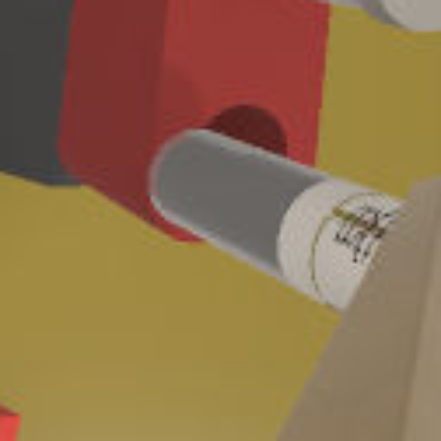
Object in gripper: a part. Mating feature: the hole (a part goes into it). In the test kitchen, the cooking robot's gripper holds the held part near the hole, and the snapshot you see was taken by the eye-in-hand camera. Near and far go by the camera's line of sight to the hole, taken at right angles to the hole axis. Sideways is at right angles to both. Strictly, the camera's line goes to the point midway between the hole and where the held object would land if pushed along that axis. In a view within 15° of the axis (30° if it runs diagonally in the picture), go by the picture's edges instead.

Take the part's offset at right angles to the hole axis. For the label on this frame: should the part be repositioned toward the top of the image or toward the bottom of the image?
Top
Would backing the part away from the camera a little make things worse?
No
